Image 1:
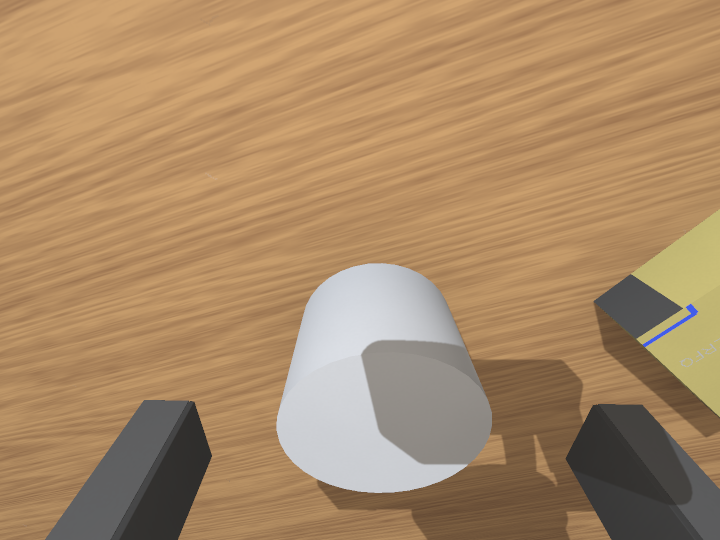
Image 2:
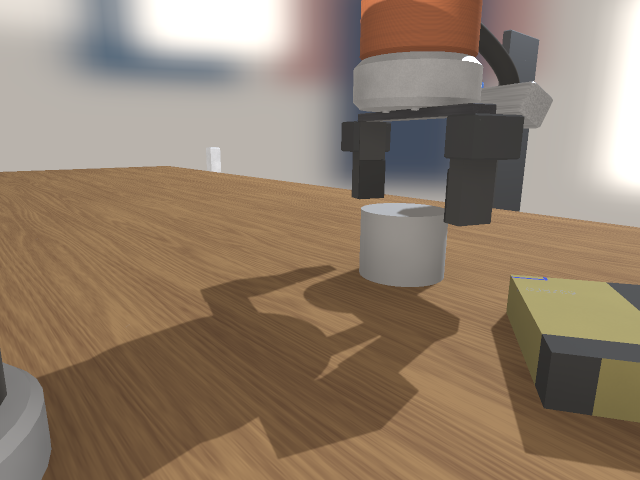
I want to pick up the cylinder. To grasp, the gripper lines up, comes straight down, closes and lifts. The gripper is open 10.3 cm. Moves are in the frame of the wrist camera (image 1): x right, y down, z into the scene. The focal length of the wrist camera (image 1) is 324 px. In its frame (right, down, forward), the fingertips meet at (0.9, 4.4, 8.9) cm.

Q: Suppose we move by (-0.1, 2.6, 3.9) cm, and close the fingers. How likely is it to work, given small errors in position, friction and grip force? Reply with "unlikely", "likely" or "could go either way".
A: unlikely

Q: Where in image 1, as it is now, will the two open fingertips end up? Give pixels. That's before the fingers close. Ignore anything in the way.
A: (249, 447) and (509, 449)
